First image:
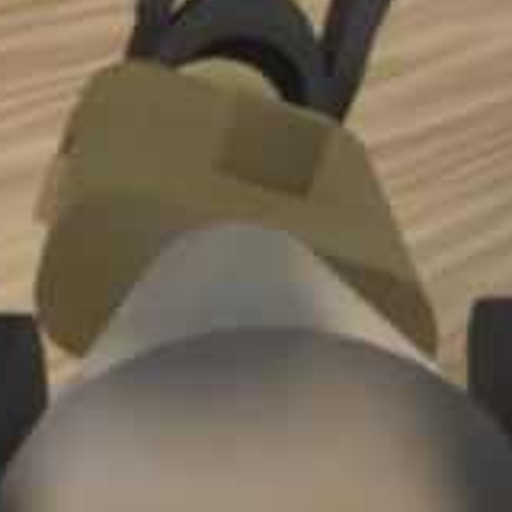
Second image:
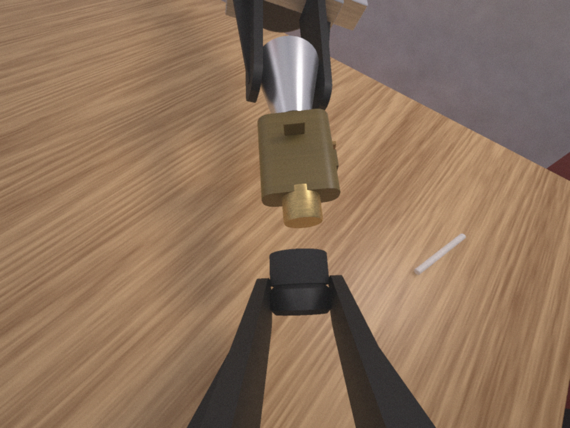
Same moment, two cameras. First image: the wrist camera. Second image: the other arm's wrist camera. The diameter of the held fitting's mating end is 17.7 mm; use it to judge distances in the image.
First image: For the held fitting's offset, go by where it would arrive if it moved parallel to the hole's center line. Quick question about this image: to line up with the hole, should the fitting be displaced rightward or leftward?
It should be displaced rightward.
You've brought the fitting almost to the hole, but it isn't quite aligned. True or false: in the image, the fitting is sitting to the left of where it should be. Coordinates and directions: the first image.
True
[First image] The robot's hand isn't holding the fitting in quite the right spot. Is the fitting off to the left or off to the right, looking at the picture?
It's off to the left.
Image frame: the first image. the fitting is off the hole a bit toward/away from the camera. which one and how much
toward, 0.8 mm
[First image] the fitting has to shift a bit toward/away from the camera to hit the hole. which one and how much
away, 0.8 mm
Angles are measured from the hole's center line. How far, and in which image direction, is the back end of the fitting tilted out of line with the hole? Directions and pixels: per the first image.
2° to the right
